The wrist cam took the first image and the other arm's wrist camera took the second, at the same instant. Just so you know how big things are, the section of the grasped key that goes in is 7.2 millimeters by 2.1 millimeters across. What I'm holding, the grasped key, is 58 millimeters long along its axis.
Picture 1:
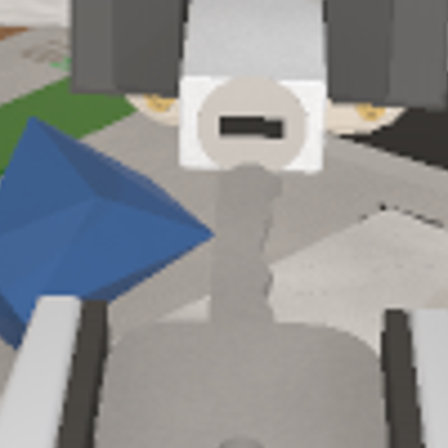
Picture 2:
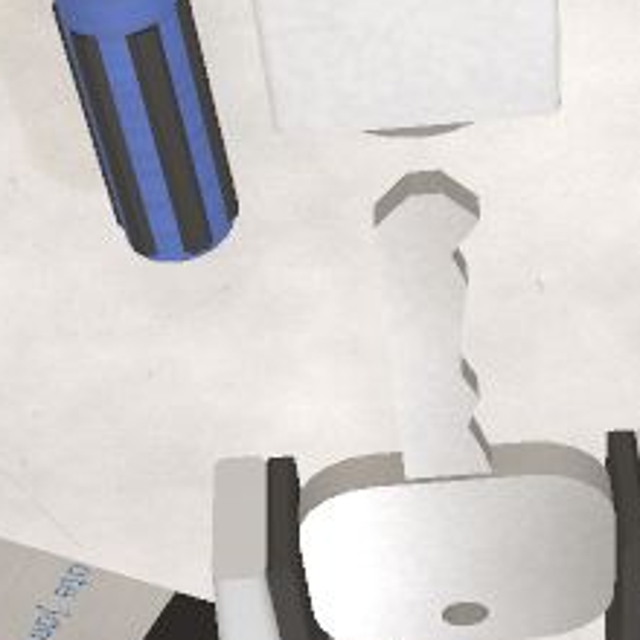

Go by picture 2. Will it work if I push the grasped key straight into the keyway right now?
Yes. It's lined up and straight, so guide it straight in.
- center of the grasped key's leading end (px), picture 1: (250, 172)
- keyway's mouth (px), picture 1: (252, 127)
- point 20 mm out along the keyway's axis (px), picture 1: (249, 210)
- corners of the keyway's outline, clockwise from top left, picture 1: (219, 115), (285, 118), (284, 138), (218, 136)
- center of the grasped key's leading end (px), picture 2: (424, 182)
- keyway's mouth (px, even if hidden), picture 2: (412, 60)
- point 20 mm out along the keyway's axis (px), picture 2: (432, 266)
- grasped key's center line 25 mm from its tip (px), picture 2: (445, 404)
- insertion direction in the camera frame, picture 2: [-0.08, -0.71, -0.70]
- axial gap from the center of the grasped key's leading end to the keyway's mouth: 11 mm
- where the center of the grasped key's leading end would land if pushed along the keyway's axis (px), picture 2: (412, 60)
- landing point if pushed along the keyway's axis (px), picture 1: (252, 127)

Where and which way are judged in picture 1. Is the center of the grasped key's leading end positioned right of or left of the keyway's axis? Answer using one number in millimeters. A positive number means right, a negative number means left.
0

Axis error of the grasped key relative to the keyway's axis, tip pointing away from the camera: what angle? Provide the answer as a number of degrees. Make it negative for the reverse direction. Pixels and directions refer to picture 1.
0
